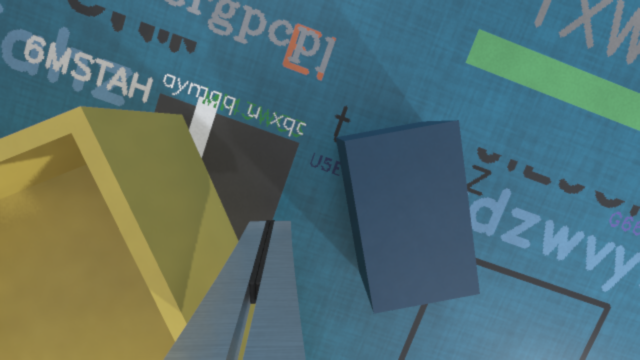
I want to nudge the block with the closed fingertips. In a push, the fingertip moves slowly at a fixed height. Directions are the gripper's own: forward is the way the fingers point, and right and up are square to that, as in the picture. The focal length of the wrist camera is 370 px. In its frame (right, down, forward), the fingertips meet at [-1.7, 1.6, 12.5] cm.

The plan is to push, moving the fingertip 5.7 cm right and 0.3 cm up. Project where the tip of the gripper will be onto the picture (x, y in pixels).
[437, 216]

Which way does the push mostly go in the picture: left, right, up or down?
right

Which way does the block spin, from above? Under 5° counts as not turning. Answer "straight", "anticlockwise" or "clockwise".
anticlockwise

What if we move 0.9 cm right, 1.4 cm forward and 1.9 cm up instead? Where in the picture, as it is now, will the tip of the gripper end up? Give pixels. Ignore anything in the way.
[297, 162]

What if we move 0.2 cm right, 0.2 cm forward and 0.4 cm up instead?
[277, 213]

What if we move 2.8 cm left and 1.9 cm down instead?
[191, 280]

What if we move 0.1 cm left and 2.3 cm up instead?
[265, 160]

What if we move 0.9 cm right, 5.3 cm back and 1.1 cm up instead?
[288, 283]
